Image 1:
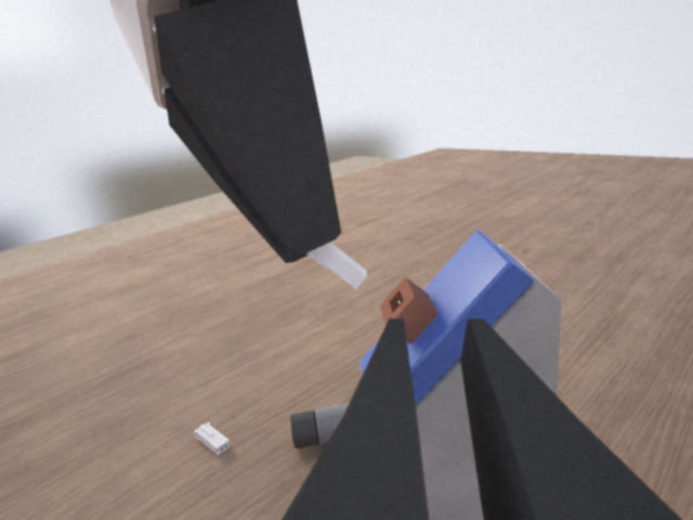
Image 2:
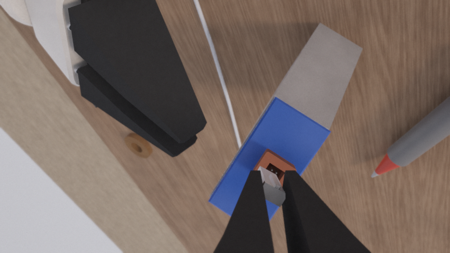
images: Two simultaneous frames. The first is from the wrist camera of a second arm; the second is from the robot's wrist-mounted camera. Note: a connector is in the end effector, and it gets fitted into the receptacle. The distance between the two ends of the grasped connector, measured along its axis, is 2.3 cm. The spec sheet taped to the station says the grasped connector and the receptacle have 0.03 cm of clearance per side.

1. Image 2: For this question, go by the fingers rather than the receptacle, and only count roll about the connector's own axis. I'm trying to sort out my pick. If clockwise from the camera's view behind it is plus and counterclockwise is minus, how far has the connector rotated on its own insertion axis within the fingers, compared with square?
29°
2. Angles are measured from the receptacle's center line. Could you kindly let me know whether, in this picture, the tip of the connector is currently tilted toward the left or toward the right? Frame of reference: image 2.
The tip is tilted toward the left.
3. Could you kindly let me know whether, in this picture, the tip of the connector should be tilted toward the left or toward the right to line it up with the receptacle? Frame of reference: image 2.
The tip should be tilted toward the right.
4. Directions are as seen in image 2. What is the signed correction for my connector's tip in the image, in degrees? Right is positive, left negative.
7°
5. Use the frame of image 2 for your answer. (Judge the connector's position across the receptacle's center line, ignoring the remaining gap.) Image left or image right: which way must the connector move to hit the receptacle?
Image right
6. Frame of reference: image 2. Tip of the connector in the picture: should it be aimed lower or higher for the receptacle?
lower
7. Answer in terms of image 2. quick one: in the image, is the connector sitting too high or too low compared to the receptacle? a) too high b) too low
a
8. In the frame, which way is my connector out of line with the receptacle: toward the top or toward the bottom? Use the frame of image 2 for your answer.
top
